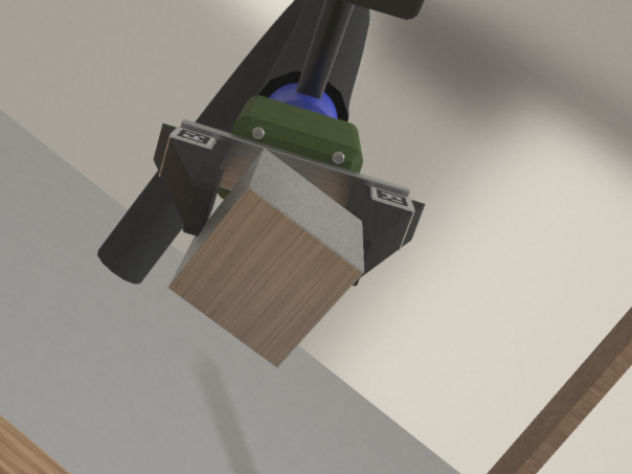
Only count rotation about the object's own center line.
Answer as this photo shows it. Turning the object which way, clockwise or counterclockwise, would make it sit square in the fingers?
Counterclockwise
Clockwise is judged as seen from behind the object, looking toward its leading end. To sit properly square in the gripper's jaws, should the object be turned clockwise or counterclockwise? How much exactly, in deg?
20.4 degrees clockwise
